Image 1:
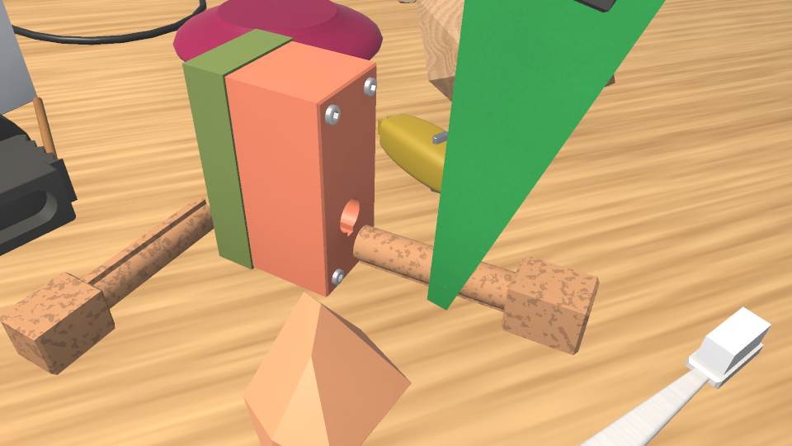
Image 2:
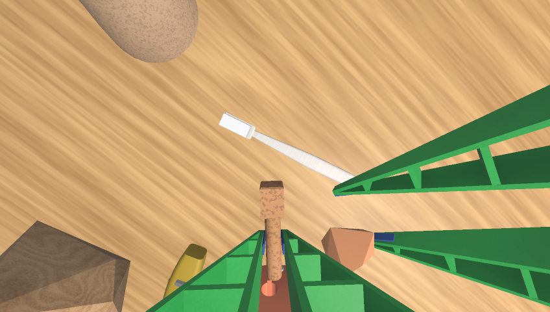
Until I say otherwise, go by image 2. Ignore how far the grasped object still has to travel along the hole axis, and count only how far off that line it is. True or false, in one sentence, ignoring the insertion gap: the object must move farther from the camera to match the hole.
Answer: False, it must not move farther from the camera.
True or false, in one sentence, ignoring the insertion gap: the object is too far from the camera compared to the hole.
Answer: True, it is too far from the camera.
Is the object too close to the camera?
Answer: No.
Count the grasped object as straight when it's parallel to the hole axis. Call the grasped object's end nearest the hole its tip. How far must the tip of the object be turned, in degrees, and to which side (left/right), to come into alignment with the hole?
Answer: 1.6 degrees, left
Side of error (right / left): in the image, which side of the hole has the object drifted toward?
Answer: Right
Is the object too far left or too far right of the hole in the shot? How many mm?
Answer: Right, 3.7 mm
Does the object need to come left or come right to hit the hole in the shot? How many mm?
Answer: Left, 3.7 mm
